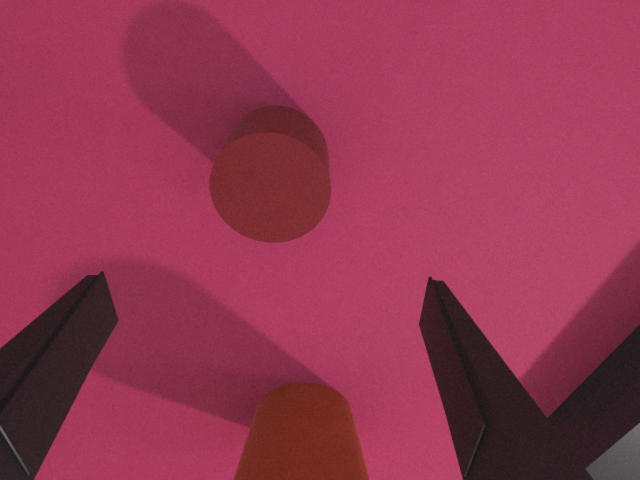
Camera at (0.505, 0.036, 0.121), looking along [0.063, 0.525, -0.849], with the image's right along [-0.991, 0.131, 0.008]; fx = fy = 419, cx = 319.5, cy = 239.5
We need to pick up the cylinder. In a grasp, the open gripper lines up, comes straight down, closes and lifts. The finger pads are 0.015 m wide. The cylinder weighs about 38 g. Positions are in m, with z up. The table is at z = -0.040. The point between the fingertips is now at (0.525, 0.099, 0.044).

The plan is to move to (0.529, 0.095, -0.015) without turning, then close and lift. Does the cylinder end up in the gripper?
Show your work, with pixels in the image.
Open fingertips: (166, 183) and (375, 187)
Their height above the table: 0.025 m
Way in: clear.
The fingers overlap it by 0.008 m from their tips.
Width at the pads: 0.040 m
Once gripped, the pads press on it head-on.
Weight: about 38 g
Center of mass: (274, 172), 0.001 m horizontally from the middle of where it's gripped
The pads can hold that.
Answer: Yes
